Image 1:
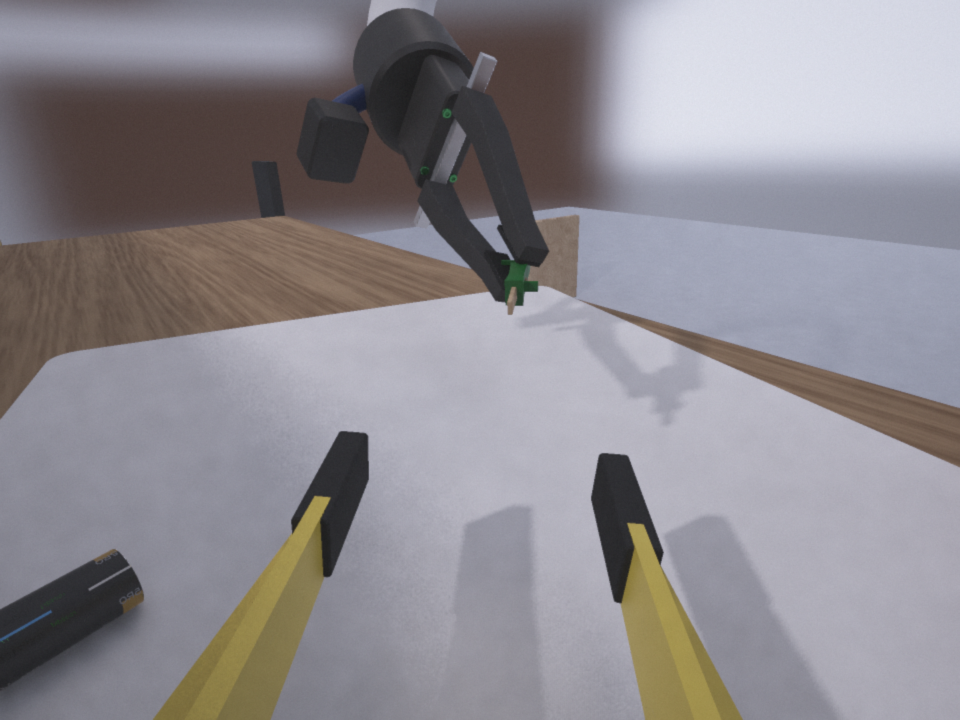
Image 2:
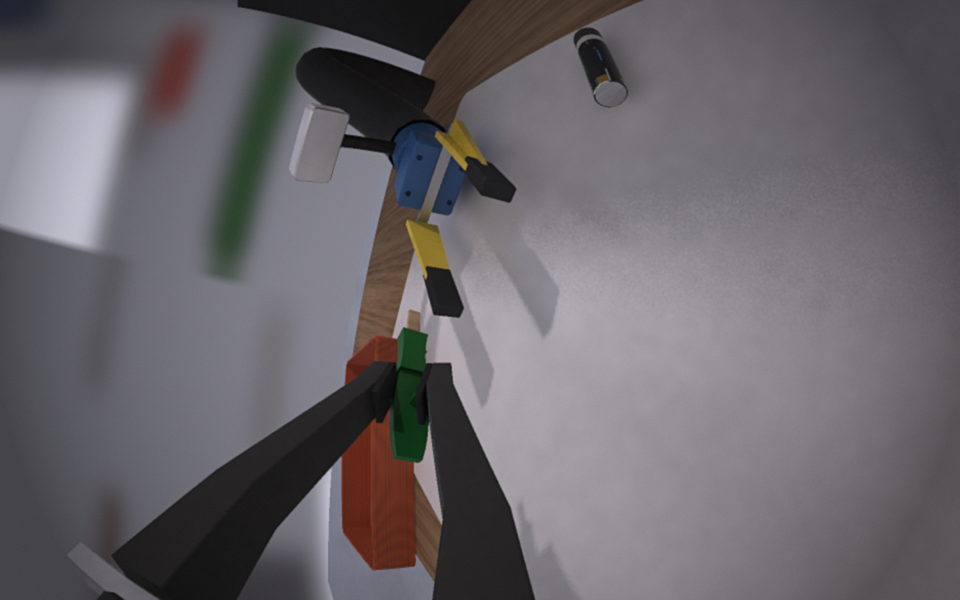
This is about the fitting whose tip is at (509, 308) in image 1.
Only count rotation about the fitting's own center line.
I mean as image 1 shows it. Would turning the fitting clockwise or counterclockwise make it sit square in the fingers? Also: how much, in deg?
clockwise, 29°
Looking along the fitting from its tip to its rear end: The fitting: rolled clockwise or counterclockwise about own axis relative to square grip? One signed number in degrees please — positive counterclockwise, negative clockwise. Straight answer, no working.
29
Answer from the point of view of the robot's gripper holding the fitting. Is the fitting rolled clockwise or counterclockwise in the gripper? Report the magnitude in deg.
clockwise, 29°
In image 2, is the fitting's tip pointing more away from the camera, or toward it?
away
